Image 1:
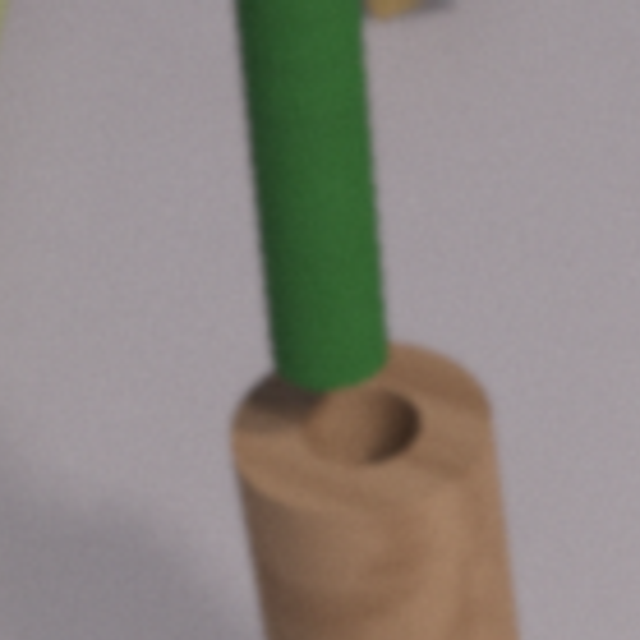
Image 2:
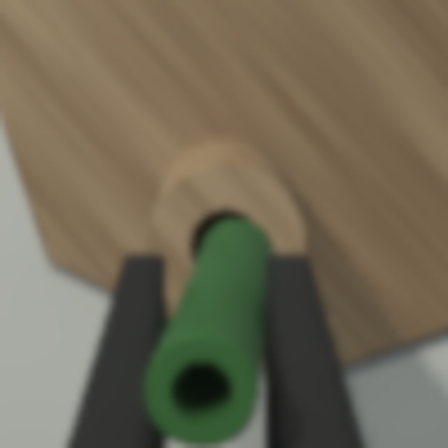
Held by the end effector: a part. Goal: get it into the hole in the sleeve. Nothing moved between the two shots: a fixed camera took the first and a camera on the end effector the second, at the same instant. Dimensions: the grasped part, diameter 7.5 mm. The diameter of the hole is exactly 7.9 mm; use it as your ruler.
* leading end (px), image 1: [329, 352]
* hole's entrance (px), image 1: [361, 426]
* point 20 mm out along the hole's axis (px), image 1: [322, 174]
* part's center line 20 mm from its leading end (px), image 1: [305, 87]
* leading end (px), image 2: [238, 255]
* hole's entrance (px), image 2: [226, 246]
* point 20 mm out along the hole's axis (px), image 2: [227, 273]
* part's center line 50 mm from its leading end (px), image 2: [212, 353]
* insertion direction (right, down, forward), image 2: [0.00, 0.07, 1.00]
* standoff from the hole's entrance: 6.3 mm
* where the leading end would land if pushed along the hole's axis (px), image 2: [237, 247]
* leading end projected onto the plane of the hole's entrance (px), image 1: [341, 429]

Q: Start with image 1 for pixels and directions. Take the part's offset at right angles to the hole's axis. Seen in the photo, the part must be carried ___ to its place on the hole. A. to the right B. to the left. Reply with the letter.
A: A

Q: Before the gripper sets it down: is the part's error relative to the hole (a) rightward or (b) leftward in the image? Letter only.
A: b

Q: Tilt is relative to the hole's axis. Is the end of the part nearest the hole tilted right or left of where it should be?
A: left

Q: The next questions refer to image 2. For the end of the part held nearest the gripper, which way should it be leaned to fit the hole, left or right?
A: right

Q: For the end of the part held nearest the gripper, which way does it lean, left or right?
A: left
